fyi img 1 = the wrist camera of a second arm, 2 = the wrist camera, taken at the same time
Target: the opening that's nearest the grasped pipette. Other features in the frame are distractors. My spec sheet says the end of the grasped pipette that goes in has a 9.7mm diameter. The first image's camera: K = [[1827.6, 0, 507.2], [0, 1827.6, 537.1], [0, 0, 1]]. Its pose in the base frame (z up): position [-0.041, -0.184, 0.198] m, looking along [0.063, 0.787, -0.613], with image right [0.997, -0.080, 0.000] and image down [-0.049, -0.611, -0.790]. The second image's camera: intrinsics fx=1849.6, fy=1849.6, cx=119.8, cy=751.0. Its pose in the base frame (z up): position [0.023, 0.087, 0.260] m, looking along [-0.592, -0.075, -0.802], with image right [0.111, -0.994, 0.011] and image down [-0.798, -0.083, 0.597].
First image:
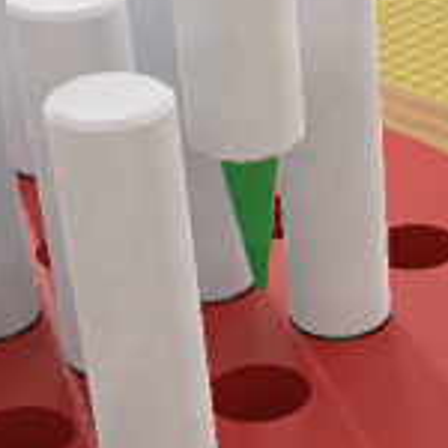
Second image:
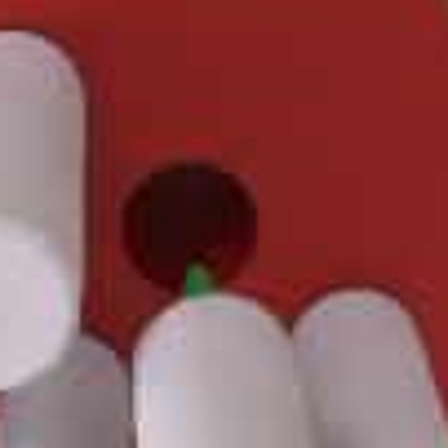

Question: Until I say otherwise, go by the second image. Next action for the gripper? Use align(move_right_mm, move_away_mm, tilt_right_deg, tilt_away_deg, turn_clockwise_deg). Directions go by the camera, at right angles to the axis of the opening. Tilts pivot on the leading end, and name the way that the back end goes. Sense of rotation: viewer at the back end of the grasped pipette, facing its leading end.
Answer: align(-0.3, 2.2, -1, 0, 0)
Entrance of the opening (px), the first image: (257, 392)
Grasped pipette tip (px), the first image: (261, 287)
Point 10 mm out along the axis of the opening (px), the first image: (252, 339)
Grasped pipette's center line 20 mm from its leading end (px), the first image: (250, 170)
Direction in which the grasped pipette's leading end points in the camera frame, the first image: [0.00, 0.78, 0.63]
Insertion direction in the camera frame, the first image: [0.00, 0.79, 0.61]
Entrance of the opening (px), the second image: (189, 230)
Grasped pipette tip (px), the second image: (197, 273)
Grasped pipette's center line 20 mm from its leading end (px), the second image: (208, 346)
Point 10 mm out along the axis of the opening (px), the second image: (192, 260)
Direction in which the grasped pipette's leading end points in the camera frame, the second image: [-0.03, -0.60, 0.80]
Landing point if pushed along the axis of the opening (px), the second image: (190, 212)
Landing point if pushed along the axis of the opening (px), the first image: (271, 391)
